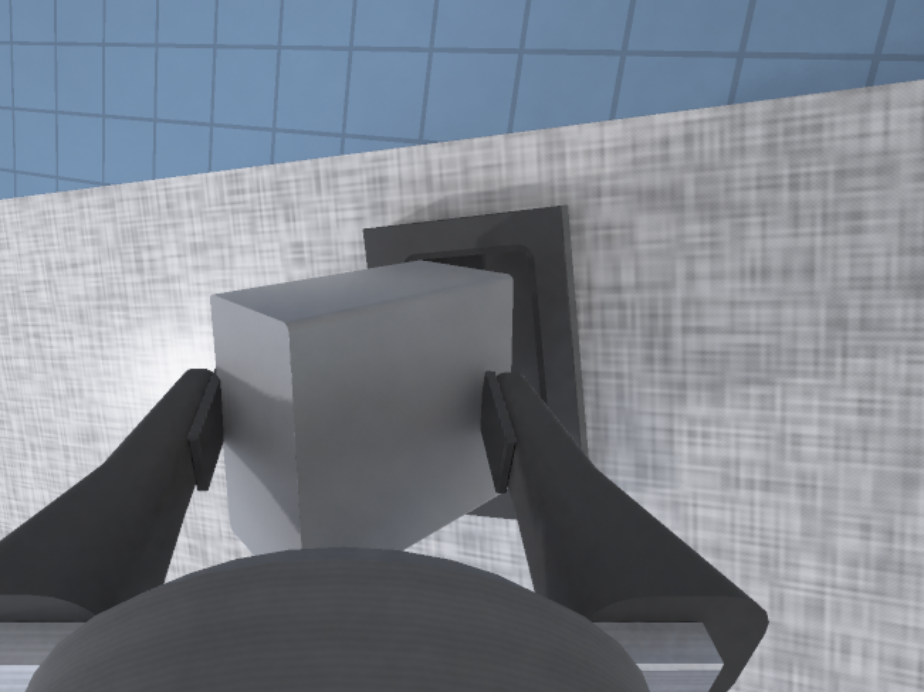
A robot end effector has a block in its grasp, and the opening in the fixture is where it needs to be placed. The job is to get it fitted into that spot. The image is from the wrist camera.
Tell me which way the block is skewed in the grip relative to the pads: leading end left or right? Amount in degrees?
52° right
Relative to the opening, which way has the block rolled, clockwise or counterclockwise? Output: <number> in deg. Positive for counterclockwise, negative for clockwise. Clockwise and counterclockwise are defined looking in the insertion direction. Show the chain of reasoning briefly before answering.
Across its leading end, its midline runs from (459,467) to (460,266)
Matched to the opening, that would run from (470,472) to (449,265)
So it's rolled about 8° clockwise
Final answer: -8
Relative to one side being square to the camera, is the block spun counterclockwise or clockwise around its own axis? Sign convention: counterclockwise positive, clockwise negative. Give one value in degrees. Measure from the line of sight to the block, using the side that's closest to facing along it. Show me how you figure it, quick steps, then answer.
Across its leading end, its midline runs from (459,467) to (460,266)
Square to the camera, that would run from (499,475) to (424,273)
So it's rolled about 29° clockwise
Final answer: -29
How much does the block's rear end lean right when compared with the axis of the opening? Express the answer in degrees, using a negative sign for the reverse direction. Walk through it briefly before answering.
Leading end at (460,370)
50 mm back along its center line: (291,430)
If it were straight, that would be at (385,449)
The difference has a component of 109.3 px left
At about 4.73 px/mm, that's 109.3 / 4.73 = 23.1 mm
Its rear end leans asin(23.1 / 50) = 28° that way, so its leading end points right
Final answer: -28
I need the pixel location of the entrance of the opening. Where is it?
(474,354)
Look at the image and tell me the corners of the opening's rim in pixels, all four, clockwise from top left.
(408,261), (526,250), (544,452), (428,445)
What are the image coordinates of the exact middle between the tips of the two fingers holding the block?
(355,393)
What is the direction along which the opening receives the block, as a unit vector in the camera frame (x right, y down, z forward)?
[0.40, -0.14, 0.91]
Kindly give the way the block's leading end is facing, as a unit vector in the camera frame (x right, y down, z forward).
[0.78, -0.15, 0.61]
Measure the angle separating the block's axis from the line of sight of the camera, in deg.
47
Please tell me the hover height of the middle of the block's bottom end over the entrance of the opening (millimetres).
17.3
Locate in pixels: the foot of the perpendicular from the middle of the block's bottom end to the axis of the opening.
(458,371)
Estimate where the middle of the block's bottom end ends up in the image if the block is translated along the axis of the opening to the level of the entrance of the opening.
(476,353)
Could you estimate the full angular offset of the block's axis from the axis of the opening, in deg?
28
